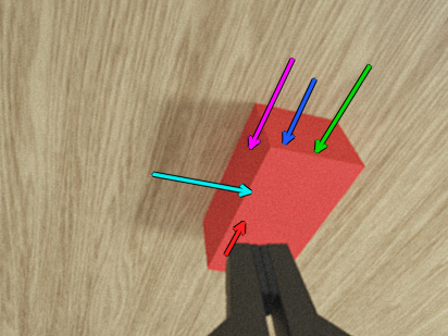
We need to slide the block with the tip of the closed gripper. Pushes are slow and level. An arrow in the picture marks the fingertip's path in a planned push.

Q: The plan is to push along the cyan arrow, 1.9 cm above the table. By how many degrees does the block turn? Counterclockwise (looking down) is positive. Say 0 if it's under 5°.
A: 0
